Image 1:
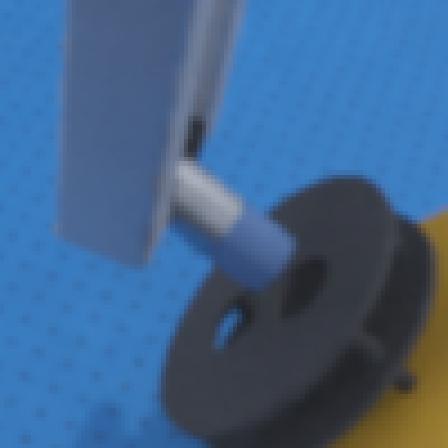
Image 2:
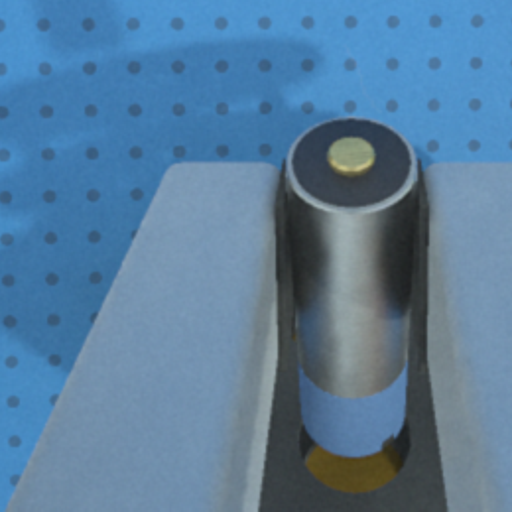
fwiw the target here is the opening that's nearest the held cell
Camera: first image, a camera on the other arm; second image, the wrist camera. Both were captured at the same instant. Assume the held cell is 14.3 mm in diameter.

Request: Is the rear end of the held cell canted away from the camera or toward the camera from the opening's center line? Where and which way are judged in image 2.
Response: Away
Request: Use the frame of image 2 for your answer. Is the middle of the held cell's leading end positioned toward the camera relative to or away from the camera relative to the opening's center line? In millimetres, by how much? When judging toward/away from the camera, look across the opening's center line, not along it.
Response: Toward, 0.2 mm
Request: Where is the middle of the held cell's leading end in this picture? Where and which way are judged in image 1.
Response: (272, 264)
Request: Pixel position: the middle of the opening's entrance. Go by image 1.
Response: (300, 287)
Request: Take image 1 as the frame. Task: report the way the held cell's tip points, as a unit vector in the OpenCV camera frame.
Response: [0.78, 0.56, 0.27]
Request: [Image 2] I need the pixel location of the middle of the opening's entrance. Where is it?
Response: (354, 435)
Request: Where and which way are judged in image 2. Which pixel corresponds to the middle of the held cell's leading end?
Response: (352, 409)
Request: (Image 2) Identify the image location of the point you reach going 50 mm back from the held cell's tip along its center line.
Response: (351, 160)
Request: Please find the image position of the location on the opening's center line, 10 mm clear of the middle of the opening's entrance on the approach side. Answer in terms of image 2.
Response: (354, 404)
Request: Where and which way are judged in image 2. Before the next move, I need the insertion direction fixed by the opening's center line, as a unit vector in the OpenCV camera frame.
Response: [0.03, 0.70, 0.71]
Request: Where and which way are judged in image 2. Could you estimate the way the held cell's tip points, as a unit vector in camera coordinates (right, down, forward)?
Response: [0.03, 0.76, 0.65]
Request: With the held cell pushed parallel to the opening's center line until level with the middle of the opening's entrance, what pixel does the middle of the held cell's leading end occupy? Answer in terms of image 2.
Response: (353, 437)
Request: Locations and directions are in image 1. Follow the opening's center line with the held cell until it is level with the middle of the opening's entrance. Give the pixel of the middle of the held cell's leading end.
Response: (300, 288)
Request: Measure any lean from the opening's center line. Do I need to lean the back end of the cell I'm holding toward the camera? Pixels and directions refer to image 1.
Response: Yes.
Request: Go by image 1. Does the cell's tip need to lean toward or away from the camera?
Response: It needs to lean away from the camera.
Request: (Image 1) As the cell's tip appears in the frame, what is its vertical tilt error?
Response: Tip tilted up
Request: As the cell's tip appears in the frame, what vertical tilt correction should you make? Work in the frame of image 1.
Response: Tip tilted down
